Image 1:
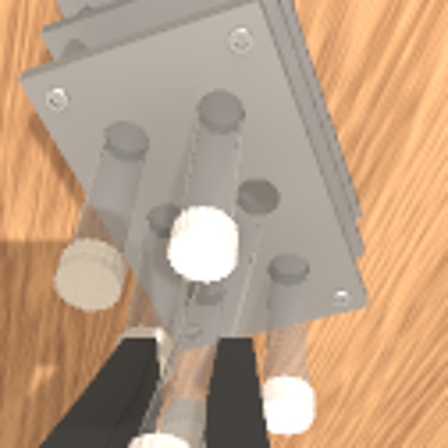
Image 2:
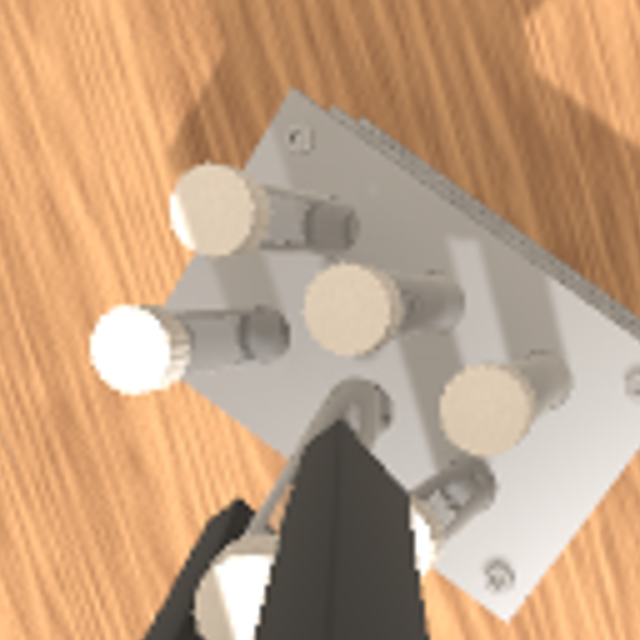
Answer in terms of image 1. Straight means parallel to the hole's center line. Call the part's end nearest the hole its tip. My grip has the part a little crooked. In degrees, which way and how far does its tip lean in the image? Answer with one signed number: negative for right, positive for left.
-6°

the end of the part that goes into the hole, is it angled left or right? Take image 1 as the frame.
right

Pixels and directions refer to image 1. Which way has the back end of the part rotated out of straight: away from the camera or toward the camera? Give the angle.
Toward the camera, 12°

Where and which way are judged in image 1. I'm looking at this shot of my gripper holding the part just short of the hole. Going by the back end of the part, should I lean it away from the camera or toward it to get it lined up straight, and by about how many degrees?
Away from the camera, 12°

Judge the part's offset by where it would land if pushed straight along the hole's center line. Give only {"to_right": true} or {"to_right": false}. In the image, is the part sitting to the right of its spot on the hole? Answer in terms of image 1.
{"to_right": false}

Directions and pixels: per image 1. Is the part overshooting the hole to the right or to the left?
left
